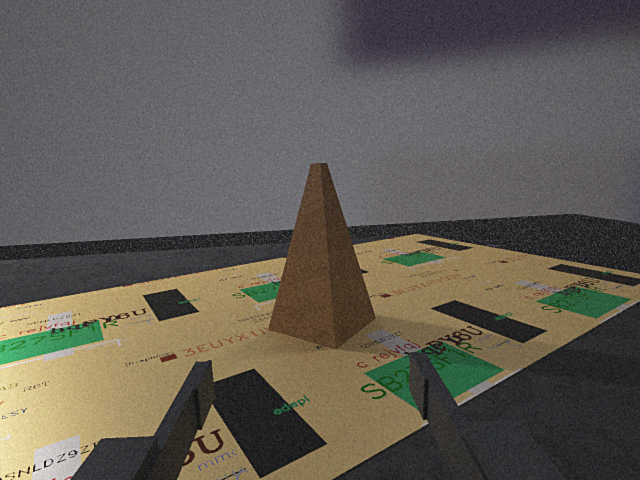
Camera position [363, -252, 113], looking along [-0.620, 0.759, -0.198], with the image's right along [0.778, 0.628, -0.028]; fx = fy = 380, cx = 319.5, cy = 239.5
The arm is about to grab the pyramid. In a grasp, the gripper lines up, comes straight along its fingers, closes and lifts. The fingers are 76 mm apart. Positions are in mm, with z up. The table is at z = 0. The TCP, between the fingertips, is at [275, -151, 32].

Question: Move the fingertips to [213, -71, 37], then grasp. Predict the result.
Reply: It slips out as the fingers close.
